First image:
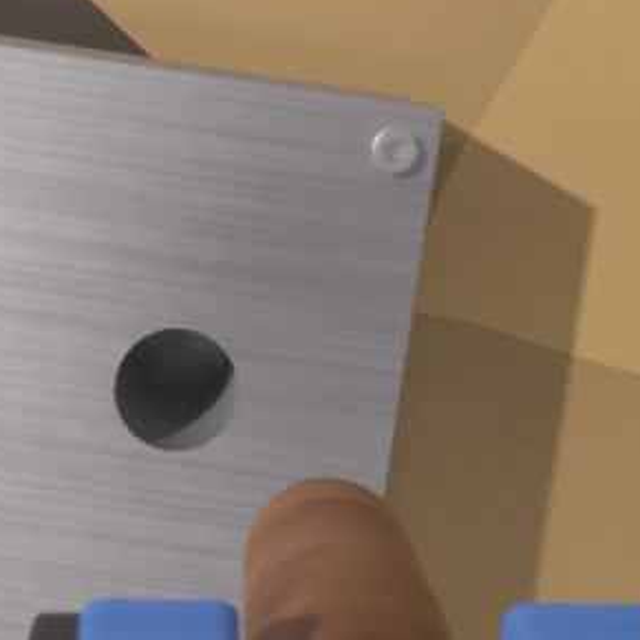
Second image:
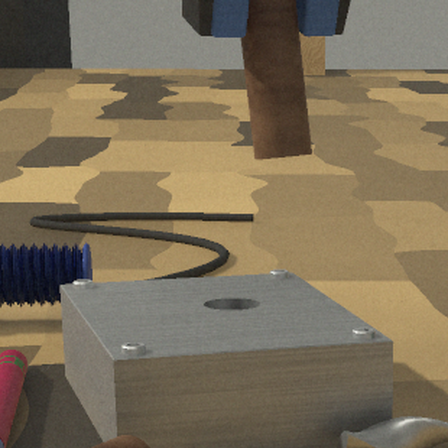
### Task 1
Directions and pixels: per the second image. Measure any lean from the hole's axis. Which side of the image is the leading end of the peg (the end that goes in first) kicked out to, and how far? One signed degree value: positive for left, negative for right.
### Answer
-6°

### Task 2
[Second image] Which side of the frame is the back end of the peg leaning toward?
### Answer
Left

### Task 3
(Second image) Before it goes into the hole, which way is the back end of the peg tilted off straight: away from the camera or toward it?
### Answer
The back end is tilted 6° away from the camera.

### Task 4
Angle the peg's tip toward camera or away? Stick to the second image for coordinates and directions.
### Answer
away

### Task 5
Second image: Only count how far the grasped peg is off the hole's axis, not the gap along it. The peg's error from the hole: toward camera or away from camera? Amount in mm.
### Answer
Away from camera, 2.2 mm.

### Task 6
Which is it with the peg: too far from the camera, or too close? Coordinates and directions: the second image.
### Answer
Too far from the camera, 2.2 mm.

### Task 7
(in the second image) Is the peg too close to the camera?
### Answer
No.

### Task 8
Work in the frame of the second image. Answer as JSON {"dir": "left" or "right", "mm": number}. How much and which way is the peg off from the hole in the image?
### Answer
{"dir": "right", "mm": 13.6}

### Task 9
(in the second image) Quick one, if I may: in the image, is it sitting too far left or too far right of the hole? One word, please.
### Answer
right
